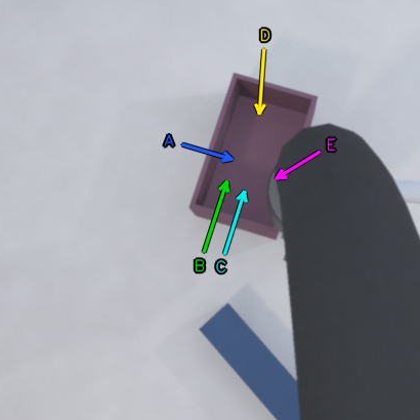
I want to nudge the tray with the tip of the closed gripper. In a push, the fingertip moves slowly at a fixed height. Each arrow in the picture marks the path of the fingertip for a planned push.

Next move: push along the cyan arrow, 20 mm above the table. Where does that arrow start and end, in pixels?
From (224, 253) to (244, 191)

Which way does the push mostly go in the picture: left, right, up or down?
up

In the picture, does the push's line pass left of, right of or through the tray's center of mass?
Through it

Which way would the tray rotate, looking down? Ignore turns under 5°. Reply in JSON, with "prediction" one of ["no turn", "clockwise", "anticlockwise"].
{"prediction": "no turn"}
